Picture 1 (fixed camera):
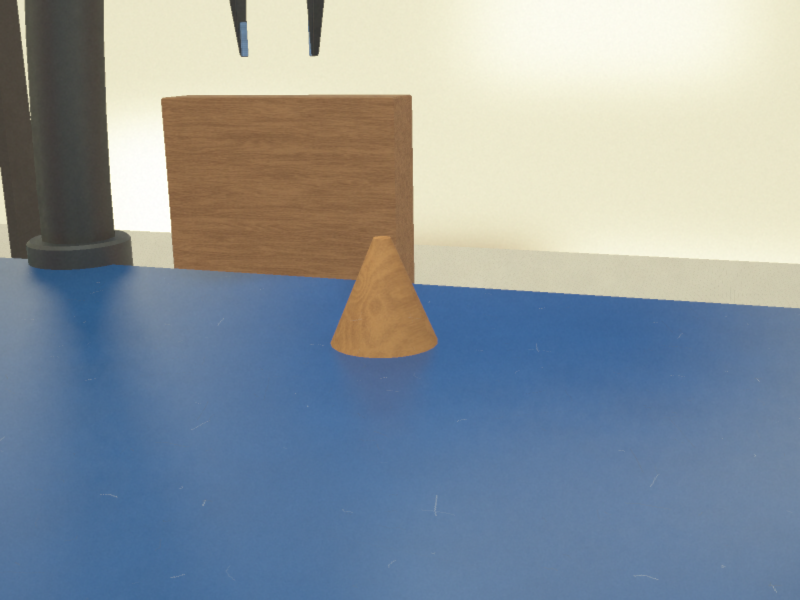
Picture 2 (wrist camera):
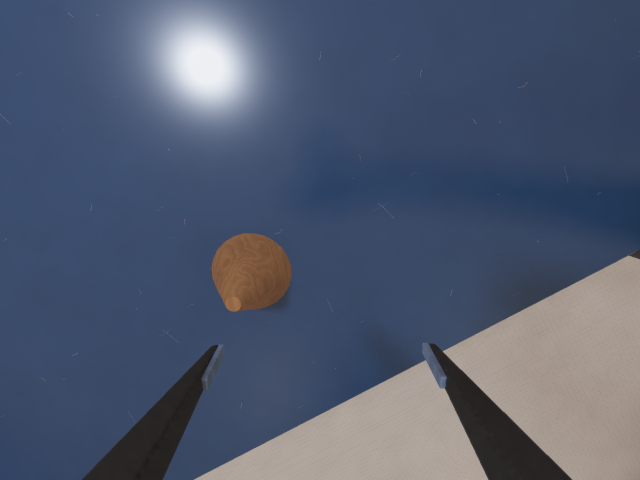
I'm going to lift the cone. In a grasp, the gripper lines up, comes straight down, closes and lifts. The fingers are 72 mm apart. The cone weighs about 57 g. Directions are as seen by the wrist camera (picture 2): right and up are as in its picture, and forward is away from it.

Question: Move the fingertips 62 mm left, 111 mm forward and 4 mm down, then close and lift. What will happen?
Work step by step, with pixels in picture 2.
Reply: Open fingertips: [175, 306] and [283, 305]
Their height above the table: 69 mm
Way in: clear.
Between the pads: nothing. They close 2 mm short of it.
Answer: The fingers miss it, and close on air.

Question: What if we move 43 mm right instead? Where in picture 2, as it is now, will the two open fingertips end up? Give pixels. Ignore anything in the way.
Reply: [343, 349] and [540, 347]

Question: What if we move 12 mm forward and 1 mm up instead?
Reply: [232, 338] and [413, 336]

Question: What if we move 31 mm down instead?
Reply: [224, 433] and [422, 431]

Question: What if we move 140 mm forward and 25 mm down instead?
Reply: [273, 326] and [369, 325]

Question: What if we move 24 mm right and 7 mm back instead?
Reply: [288, 355] and [497, 353]

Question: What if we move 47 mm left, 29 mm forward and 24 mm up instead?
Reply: [136, 274] and [298, 273]

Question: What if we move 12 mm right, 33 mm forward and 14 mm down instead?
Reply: [270, 358] and [428, 357]

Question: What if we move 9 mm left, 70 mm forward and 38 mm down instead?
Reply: [240, 379] and [370, 378]
